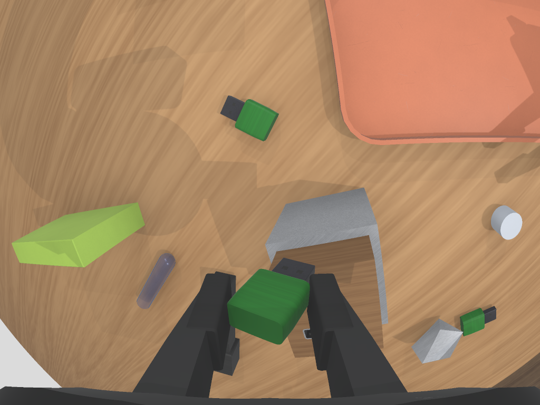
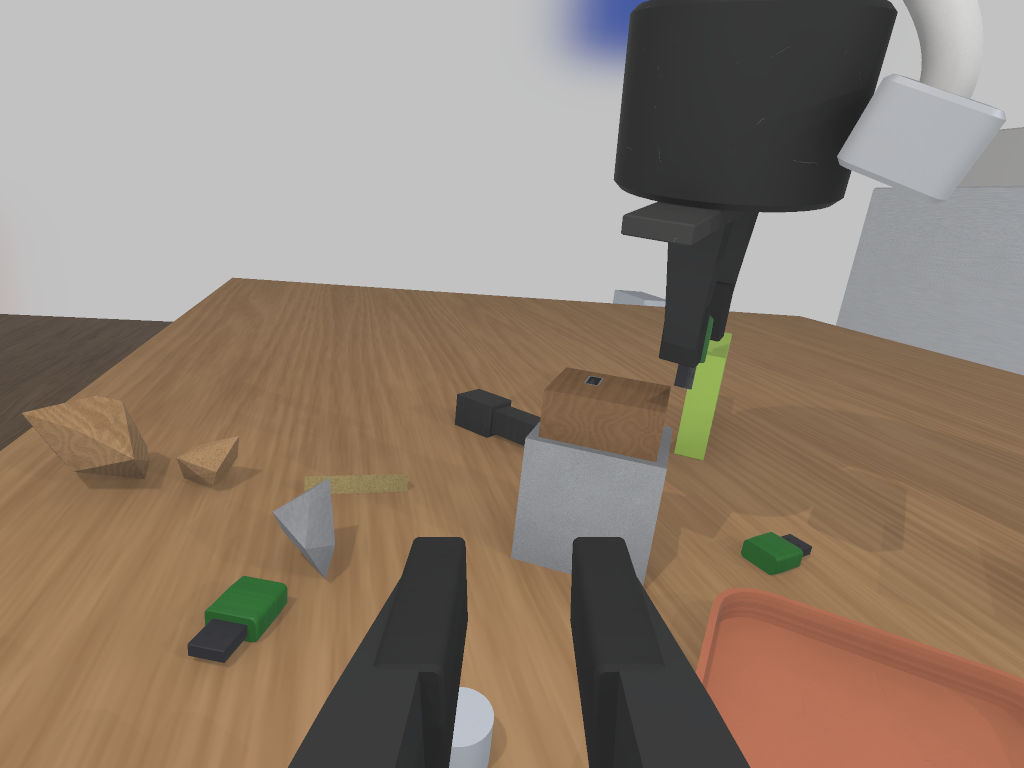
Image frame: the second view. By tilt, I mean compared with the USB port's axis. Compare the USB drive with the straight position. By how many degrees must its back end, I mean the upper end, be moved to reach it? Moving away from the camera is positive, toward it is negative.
-16°

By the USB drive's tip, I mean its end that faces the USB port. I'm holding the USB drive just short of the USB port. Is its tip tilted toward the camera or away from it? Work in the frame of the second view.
Toward the camera.

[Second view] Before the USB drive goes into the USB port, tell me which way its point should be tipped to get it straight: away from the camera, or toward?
Away

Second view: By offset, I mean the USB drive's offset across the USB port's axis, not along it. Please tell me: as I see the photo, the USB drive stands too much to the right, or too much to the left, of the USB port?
Too much to the right

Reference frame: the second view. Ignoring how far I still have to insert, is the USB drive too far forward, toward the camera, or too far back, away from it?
It's too far forward.

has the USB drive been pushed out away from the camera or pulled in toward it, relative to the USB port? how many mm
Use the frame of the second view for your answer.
pulled in toward the camera, 2 mm

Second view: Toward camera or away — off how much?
2 mm toward the camera.
